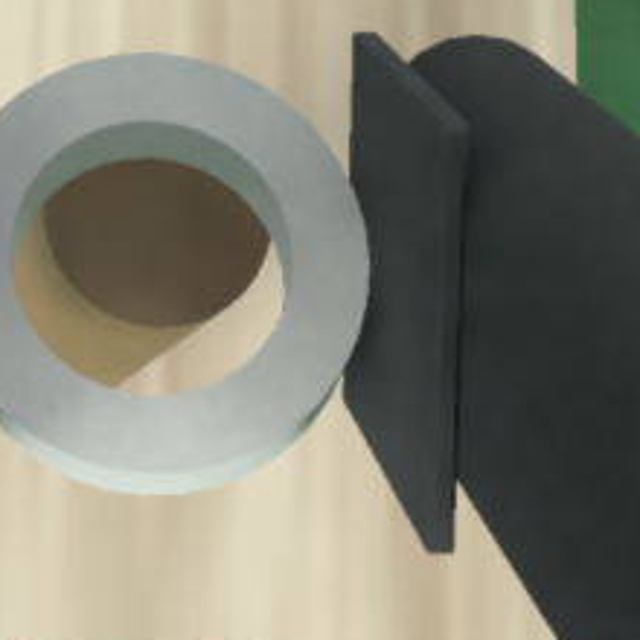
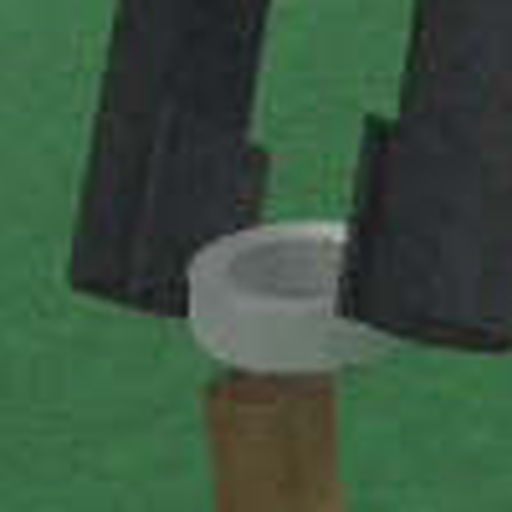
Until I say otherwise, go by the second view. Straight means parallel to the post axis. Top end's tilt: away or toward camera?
toward
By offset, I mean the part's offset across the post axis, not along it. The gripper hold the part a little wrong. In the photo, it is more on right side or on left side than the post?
Right side
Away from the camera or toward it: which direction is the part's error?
Away from the camera.
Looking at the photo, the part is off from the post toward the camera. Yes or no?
No
